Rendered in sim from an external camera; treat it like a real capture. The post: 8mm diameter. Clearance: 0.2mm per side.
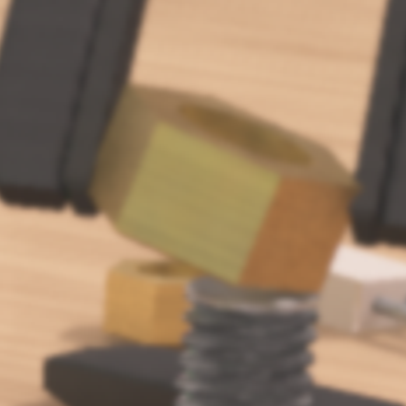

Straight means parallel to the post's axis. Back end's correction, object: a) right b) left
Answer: b
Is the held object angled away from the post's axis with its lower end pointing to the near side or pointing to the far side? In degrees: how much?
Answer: far side, 3°
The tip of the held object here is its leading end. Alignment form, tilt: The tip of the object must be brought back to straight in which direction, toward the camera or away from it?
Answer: The tip must be brought back 3° toward the camera.
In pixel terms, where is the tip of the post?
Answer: (253, 287)
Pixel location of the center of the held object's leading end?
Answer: (200, 243)
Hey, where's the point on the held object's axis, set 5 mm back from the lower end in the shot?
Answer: (233, 163)
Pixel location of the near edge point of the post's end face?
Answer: (252, 301)
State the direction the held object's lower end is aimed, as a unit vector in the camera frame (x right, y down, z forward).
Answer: [-0.39, 0.92, 0.12]
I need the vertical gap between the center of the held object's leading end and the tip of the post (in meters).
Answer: 0.0023 m
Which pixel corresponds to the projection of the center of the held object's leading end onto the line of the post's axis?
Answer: (256, 248)
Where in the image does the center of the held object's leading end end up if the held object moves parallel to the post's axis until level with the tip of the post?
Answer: (197, 283)
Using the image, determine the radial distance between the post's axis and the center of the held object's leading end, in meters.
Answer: 0.0032 m
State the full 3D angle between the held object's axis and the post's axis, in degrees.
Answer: 18°
